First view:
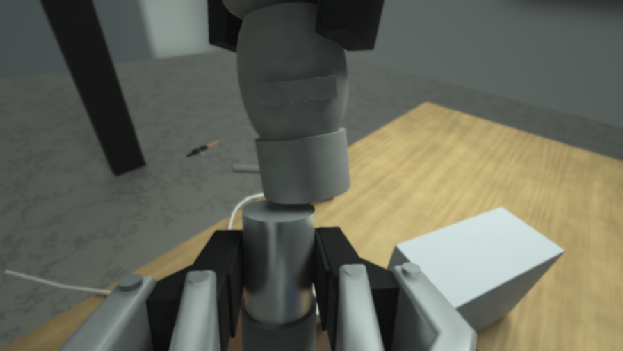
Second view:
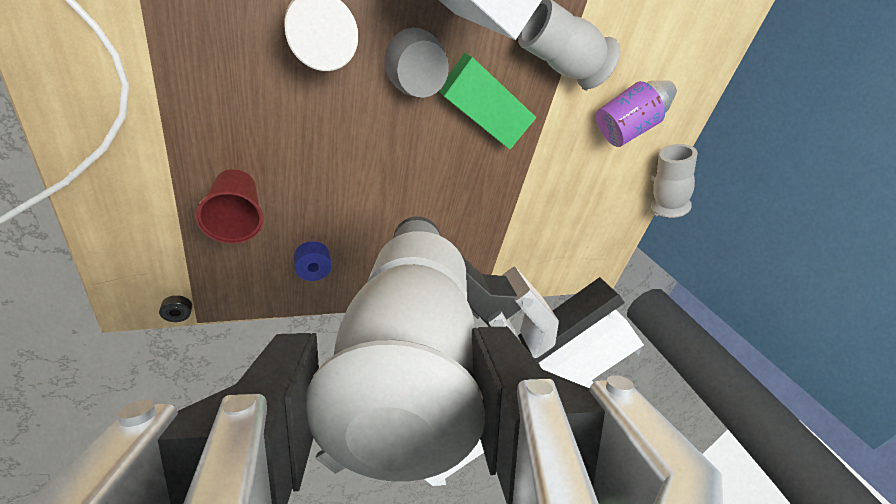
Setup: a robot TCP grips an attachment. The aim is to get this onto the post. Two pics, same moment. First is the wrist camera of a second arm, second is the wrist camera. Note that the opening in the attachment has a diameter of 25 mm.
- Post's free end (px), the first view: (278, 208)
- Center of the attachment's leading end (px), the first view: (307, 189)
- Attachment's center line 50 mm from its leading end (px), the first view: (289, 48)
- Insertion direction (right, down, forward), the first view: [-0.02, 0.98, 0.21]
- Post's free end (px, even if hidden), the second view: (417, 306)
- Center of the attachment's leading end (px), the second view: (420, 273)
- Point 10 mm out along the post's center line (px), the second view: (418, 319)
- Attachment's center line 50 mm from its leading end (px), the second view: (403, 366)
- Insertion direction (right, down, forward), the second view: [-0.08, -0.33, 0.94]
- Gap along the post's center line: 3.8 mm
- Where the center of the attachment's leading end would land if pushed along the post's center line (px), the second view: (420, 269)
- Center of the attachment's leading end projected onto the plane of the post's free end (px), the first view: (306, 198)
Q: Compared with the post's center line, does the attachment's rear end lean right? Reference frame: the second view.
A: No
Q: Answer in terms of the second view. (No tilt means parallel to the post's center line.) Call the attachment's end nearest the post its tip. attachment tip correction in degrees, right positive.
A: -5
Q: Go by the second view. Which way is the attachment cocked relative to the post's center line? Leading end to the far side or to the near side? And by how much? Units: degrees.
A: Near side, 6°
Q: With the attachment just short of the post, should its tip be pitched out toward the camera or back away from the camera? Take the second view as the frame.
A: Back away from the camera
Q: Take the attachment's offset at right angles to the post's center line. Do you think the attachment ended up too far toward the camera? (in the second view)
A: Yes
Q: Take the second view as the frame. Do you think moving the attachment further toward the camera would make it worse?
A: Yes
